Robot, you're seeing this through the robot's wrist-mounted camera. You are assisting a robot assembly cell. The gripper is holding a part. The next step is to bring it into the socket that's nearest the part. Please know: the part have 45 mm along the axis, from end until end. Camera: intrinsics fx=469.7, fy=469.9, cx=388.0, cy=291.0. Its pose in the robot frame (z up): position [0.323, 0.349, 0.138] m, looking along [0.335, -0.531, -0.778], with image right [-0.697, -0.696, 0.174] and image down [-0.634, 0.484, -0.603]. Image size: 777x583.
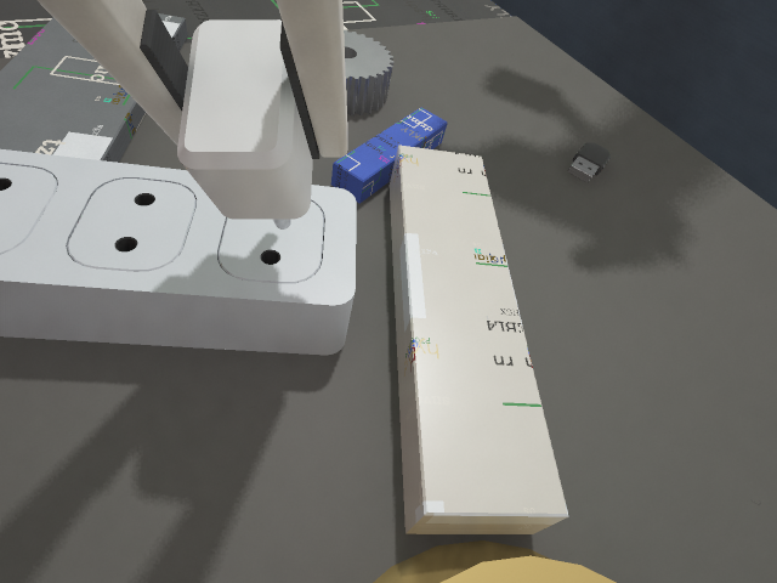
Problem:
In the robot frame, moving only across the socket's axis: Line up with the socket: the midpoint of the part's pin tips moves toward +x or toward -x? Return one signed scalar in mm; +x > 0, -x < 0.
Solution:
2.4

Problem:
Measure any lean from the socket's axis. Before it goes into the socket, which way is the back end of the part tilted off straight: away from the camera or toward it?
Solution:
The back end is tilted 21° toward the camera.

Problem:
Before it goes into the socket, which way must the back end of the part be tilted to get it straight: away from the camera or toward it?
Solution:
The back end must be tilted 21° away from the camera.

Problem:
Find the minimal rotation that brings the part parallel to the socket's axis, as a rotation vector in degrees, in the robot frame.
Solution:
[23, 9, 0]

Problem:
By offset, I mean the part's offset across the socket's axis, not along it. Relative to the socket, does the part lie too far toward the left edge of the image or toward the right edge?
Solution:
It lies too far toward the right edge.

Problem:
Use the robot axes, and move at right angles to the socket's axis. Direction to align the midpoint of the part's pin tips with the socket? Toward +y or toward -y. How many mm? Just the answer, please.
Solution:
2.4 mm +y

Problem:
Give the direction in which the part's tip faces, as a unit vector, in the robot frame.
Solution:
[0.15, -0.38, -0.91]

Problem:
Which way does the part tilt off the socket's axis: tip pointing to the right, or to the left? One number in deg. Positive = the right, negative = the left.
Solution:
12

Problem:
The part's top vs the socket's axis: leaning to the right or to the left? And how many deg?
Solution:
12 degrees left

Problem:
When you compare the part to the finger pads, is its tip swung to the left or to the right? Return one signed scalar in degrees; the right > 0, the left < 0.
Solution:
0

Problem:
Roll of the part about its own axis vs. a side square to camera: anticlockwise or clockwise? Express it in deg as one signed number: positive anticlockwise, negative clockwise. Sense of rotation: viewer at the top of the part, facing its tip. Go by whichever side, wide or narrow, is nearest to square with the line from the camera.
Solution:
-25

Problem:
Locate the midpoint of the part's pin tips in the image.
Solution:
(285, 192)

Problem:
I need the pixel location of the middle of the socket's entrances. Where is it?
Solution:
(274, 234)

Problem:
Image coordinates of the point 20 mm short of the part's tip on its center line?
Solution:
(268, 153)

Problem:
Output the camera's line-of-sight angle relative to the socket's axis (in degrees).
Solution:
44

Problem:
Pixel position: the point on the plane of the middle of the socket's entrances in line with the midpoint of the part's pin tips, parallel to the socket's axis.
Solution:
(285, 235)
